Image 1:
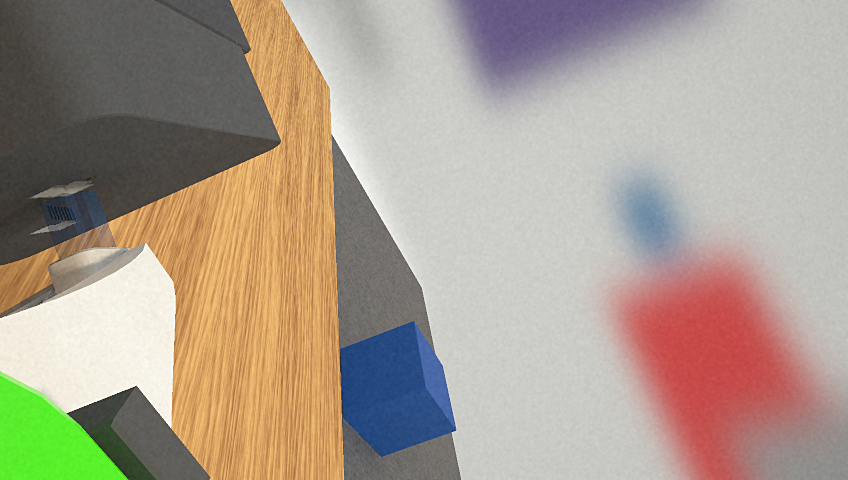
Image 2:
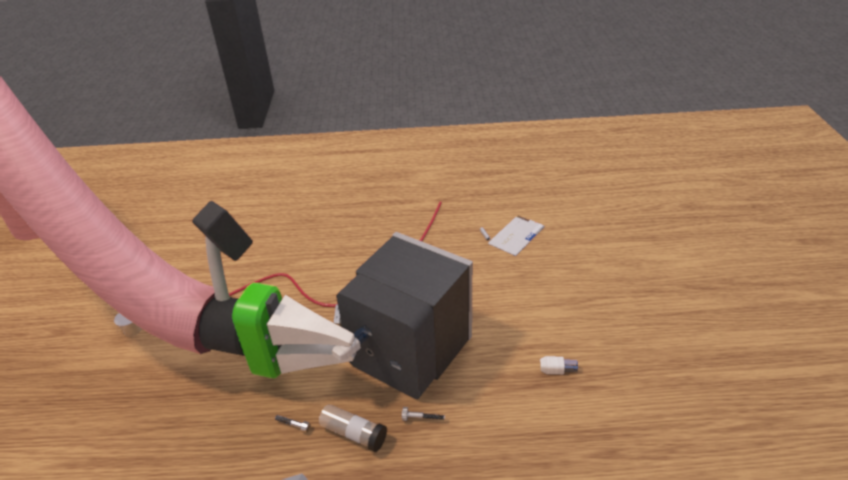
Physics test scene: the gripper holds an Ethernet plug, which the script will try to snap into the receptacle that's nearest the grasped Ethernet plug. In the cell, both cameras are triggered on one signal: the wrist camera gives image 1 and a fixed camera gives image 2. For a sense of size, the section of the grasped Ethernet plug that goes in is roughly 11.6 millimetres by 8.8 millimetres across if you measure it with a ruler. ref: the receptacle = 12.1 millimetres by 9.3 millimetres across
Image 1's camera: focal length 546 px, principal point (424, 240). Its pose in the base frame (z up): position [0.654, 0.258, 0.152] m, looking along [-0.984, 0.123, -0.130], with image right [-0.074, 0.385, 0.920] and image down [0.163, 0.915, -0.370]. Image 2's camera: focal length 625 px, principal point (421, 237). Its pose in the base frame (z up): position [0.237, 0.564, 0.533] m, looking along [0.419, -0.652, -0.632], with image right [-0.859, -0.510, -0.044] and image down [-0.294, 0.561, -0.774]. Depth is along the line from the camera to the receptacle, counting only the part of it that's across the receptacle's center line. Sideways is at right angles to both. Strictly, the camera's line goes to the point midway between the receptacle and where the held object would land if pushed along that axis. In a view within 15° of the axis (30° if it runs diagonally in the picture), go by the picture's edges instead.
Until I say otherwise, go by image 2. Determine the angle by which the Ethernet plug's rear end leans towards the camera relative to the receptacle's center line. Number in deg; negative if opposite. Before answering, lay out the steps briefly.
Tip at (364, 332)
30 mm back along its center line: (343, 349)
If it were straight, that would be at (346, 351)
The difference has a component of 1.0 px away from the camera
At about 0.47 px/mm, that's 1.0 / 0.47 = 2.1 mm
Its rear end leans asin(2.1 / 30) = 4° that way, so its tip points towards the camera
=> -4

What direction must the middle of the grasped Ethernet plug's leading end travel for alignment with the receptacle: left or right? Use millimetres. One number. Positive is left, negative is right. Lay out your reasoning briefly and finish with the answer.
Tip at (364, 332), receptacle at (366, 331)
Gap along the axis ≈ 2.6 mm
Pushed straight in, it lands at (366, 330)
Its miss has a component of 0.4 px left
Scale that way ≈ 0.98 px/mm
Offset = 0.4 / 0.98 = 0.4 mm
=> -0.4

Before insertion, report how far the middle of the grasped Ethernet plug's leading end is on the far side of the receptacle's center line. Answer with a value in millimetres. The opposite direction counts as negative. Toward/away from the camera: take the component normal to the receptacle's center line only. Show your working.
Image 2: tip at (364, 332), receptacle at (366, 331)
Image 1: tip at (69, 199), receptacle at (62, 191)
Let g be the gap along the axis, d the offset away from image 2's camera, and s the offset to the right in image 2
s ≈ -0.4 mm
In image 2 it looks 1.9 mm out along the axis: 0.87 g + 0.49 d = 1.9
In image 1 it looks 0.7 mm across the axis (right is positive): -1.0 d + 0.08 s = 0.7
Solving: g = 2.6 mm, d = -0.7 mm
=> -0.7

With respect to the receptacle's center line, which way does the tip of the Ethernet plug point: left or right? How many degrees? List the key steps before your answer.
Tip at (364, 332)
30 mm back along its center line: (343, 349)
If it were straight, that would be at (346, 351)
The difference has a component of 3.3 px left
At about 1.01 px/mm, that's 3.3 / 1.01 = 3.3 mm
Its rear end leans asin(3.3 / 30) = 6° that way, so its tip points right
=> right, 6°
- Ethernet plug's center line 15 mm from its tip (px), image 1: (90, 256)
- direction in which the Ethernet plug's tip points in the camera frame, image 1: [-0.37, -0.93, 0.05]
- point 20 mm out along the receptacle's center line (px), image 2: (354, 343)
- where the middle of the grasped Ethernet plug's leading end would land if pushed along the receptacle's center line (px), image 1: (65, 189)

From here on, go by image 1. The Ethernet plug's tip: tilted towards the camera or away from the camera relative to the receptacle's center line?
away

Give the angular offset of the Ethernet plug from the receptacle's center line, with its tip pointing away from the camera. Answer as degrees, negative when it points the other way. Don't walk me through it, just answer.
6

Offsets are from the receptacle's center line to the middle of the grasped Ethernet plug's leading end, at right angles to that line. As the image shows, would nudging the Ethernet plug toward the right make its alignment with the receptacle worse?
Yes

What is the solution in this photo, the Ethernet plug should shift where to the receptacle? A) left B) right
A
